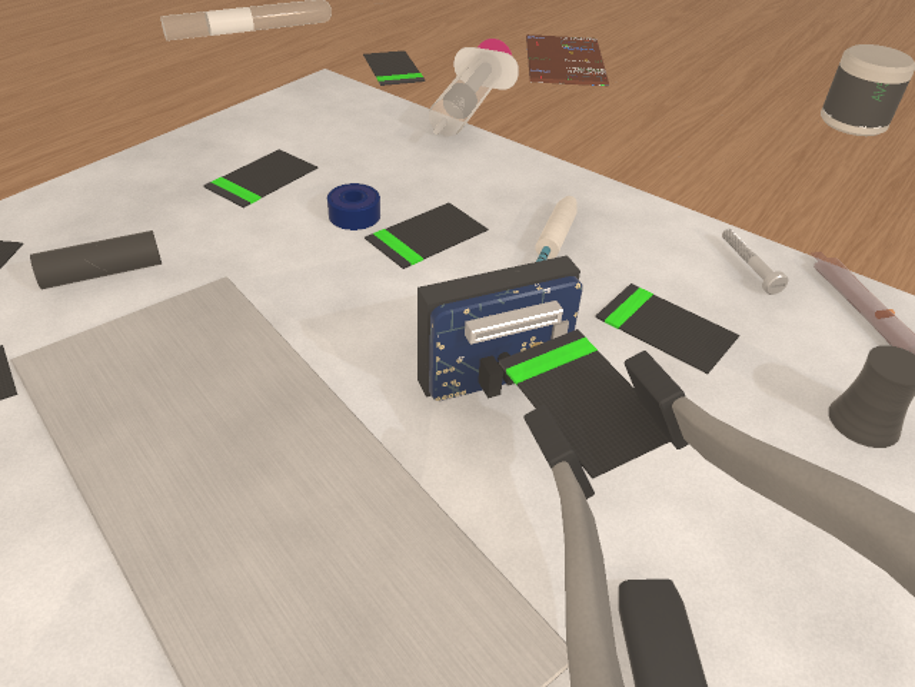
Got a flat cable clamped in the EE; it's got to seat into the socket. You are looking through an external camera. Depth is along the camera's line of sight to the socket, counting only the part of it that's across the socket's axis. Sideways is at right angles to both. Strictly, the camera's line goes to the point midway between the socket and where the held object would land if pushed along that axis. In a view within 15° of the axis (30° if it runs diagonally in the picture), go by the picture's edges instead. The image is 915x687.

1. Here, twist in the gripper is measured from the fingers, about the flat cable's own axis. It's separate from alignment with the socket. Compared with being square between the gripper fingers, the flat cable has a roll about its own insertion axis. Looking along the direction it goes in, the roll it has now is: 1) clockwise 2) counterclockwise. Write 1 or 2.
1
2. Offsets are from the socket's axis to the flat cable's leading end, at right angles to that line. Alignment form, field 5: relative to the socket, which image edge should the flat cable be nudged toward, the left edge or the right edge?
Left edge
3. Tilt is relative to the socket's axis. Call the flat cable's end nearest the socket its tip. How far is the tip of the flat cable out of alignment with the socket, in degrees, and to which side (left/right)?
5 degrees, left
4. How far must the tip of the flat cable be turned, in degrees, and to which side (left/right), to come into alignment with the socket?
5 degrees, right
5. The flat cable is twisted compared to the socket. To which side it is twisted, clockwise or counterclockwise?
Counterclockwise
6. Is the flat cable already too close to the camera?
Yes
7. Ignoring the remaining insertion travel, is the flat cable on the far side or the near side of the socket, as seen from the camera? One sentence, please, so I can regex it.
It is on the near side.
